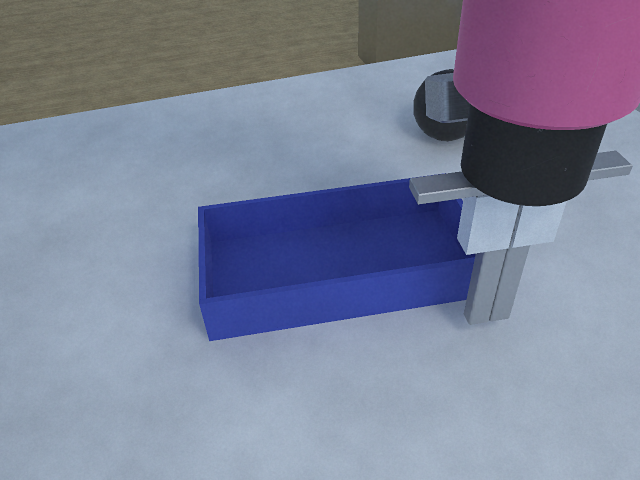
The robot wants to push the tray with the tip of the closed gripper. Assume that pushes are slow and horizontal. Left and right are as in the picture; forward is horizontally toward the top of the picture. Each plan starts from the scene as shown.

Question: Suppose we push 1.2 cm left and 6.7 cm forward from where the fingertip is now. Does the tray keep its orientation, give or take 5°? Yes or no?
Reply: No

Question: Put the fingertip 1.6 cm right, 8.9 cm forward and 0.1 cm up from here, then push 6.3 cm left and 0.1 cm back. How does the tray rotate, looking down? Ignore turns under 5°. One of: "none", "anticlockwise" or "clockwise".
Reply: anticlockwise

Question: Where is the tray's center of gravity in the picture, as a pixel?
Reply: (338, 256)

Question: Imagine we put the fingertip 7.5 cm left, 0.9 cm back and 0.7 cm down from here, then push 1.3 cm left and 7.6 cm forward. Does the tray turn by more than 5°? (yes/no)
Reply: no

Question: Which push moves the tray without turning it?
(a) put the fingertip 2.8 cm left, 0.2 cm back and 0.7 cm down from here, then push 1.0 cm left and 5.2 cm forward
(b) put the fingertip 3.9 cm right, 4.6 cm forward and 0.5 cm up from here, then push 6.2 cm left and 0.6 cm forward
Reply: (b)

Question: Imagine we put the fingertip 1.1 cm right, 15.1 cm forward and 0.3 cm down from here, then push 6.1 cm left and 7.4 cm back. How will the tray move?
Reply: It slides, and turns clockwise by about 20° (seen from above).

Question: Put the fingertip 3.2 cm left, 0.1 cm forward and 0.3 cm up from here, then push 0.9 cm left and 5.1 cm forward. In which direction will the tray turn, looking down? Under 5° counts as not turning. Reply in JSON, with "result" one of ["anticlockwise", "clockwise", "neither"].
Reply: {"result": "anticlockwise"}

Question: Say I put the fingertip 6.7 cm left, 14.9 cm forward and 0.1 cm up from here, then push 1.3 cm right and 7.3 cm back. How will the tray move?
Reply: It slides, and turns clockwise by about 15° (seen from above).

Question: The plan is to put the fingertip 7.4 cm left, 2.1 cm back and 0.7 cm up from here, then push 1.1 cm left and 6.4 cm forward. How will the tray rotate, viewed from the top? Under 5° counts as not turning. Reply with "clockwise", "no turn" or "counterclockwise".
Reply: no turn

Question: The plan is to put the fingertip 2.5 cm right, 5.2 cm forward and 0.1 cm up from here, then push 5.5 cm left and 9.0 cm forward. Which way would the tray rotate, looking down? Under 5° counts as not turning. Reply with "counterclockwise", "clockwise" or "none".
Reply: counterclockwise

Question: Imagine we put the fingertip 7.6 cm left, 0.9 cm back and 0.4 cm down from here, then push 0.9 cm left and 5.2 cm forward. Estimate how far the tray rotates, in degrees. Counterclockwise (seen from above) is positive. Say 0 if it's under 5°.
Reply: 0

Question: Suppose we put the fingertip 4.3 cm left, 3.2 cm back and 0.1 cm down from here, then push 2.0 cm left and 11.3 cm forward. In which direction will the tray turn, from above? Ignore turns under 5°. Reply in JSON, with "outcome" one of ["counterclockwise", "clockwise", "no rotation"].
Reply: {"outcome": "counterclockwise"}
